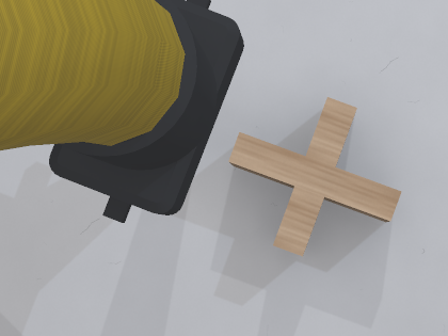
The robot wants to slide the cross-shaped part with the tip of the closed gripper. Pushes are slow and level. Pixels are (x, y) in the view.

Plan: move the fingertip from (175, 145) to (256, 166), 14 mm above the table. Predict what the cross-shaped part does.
It slides along with almost no turn.
